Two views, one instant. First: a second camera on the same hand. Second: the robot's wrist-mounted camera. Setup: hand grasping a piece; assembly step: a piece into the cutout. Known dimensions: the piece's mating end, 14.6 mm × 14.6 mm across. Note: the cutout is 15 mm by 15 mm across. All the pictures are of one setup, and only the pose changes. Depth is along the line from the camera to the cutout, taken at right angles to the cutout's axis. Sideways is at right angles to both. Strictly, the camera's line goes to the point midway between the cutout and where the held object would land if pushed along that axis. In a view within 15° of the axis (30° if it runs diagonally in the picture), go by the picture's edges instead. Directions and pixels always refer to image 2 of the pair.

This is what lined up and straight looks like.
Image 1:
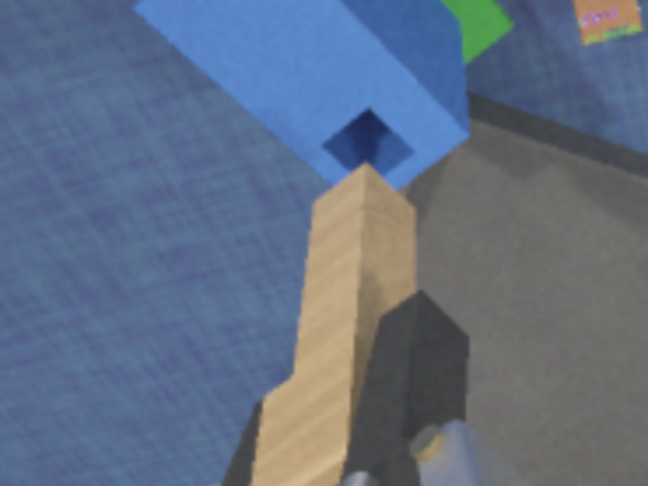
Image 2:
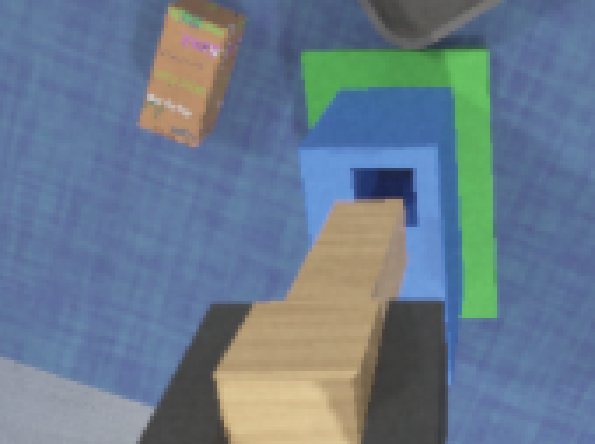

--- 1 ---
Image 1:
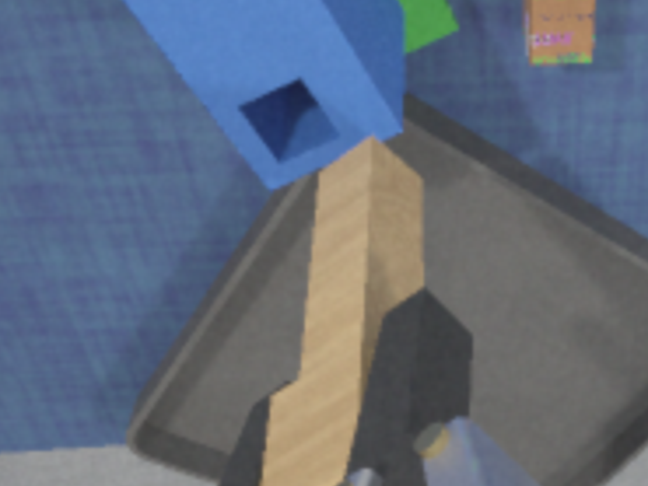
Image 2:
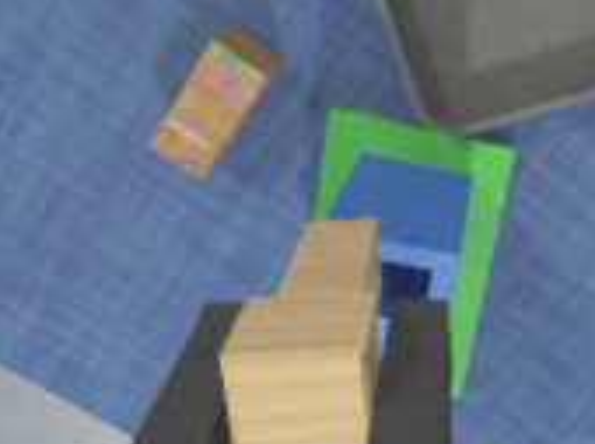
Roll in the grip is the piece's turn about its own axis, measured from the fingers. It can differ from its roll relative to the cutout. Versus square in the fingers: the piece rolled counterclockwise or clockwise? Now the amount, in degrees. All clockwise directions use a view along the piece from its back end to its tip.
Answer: 0 deg
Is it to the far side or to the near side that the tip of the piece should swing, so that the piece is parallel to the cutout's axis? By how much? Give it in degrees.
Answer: 7 deg to the near side
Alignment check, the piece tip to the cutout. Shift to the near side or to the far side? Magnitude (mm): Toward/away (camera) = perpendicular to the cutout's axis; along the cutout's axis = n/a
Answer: 10.5 mm to the far side
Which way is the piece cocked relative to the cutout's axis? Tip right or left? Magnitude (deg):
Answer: 3 deg left
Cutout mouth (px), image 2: [396, 291]

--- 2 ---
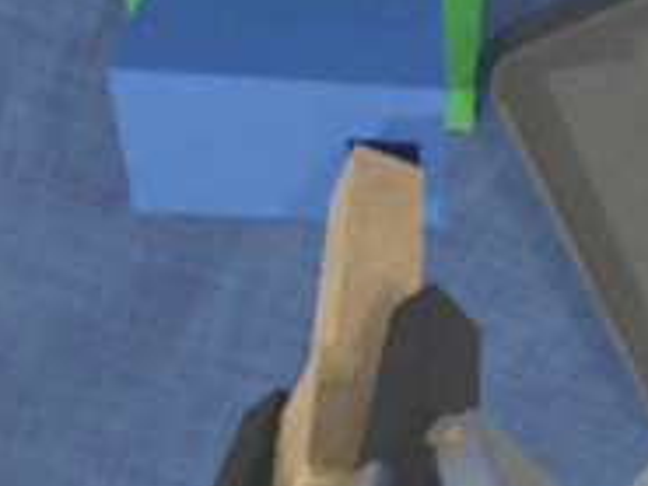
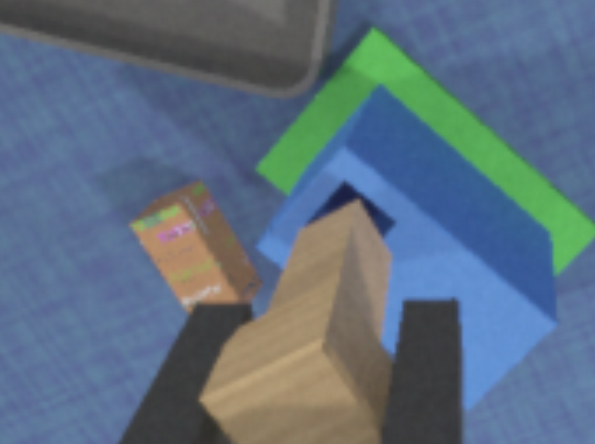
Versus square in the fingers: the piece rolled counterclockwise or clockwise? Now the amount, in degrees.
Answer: 25 deg counterclockwise
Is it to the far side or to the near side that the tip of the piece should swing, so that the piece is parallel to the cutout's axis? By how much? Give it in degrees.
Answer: 5 deg to the near side
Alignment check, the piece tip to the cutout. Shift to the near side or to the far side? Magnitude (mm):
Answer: 1.8 mm to the near side
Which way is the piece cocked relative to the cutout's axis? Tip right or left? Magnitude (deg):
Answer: 3 deg left
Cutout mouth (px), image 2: [350, 224]

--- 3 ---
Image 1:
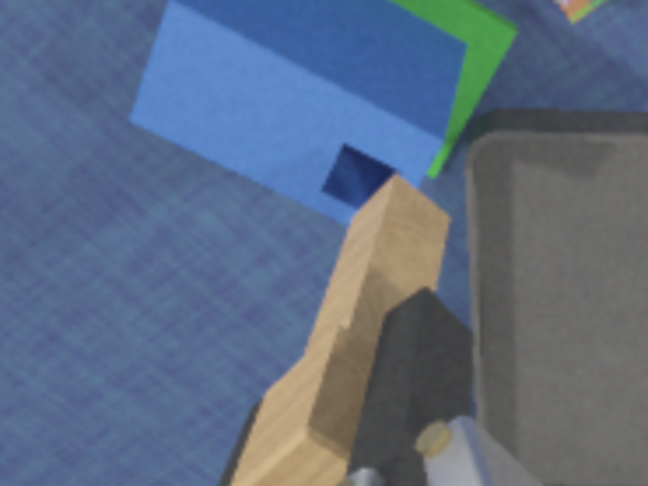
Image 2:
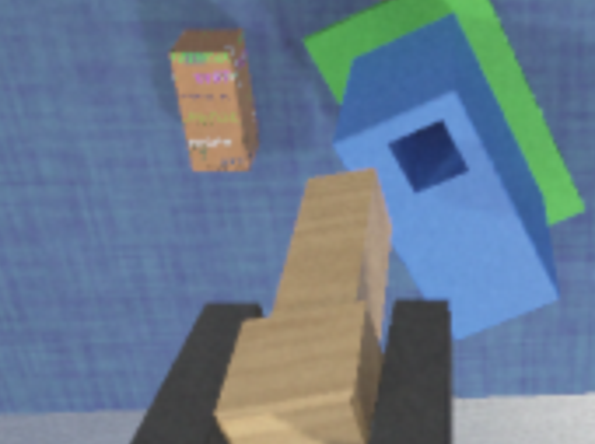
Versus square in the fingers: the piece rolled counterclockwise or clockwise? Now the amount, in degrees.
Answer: 8 deg counterclockwise
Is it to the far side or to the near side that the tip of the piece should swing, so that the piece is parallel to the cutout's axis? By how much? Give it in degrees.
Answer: 0 deg
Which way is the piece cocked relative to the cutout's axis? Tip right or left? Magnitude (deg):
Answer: 0 deg
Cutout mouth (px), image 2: [428, 157]

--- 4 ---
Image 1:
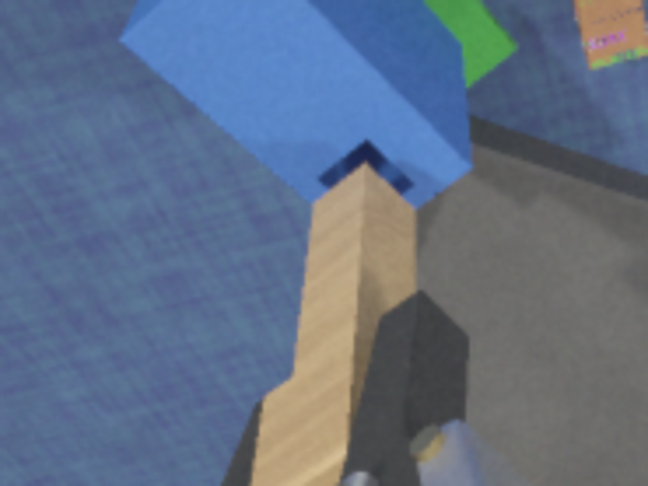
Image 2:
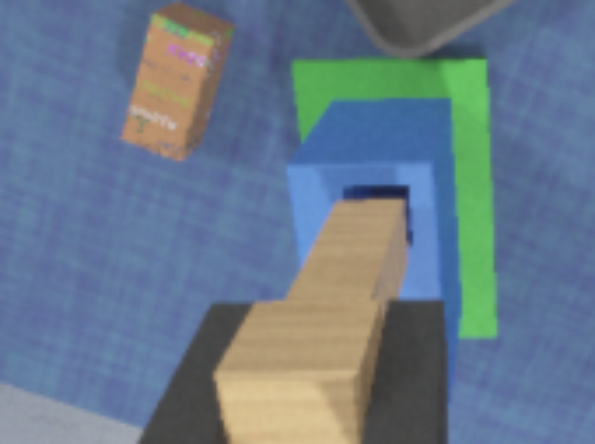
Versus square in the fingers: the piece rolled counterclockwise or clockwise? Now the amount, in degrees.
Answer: 0 deg
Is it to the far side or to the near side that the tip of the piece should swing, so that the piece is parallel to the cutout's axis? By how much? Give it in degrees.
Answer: 0 deg
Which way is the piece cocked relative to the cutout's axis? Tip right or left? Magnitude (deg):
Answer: 0 deg
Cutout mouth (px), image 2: [378, 217]
